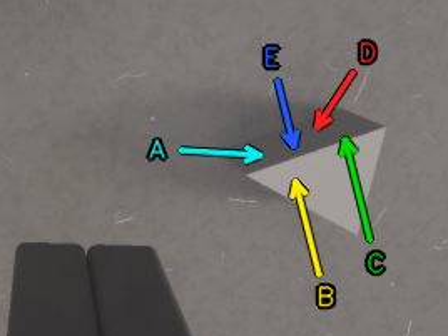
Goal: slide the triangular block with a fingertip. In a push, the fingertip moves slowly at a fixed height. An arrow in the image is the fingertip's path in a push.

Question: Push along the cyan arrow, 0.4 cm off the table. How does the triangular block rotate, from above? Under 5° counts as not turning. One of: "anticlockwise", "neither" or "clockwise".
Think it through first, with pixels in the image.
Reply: The push goes from (181, 150) to (259, 155).
In the image, it goes mostly right.
The center of mass is at (309, 166). Projected to the push's height, it's at (296, 157).
The push's line passes through the center of mass.
Pushing right, through the center of mass, slides it with almost no turn.
Answer: neither
